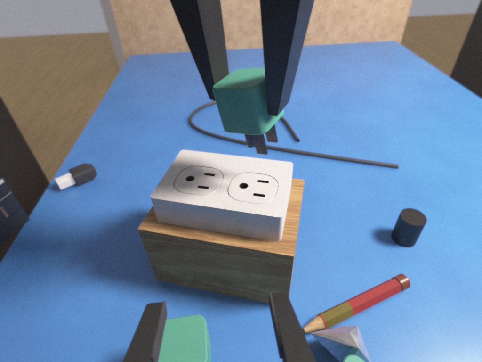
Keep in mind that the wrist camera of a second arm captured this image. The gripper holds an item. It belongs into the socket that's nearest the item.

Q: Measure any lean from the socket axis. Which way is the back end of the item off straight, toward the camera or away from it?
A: Away from the camera, by 4°.
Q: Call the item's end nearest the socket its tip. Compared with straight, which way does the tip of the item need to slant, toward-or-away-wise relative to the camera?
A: Away from the camera
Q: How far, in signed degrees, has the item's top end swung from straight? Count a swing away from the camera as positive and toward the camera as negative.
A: +4°
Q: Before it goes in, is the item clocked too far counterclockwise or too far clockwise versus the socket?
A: clockwise
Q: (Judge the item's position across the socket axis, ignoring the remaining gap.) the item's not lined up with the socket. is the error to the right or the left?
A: to the right
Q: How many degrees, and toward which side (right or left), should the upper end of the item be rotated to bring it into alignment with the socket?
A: 12° to the right
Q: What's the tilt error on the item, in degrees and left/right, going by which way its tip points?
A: 12° right
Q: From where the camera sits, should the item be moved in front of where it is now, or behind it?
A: in front
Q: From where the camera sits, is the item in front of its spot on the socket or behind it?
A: behind
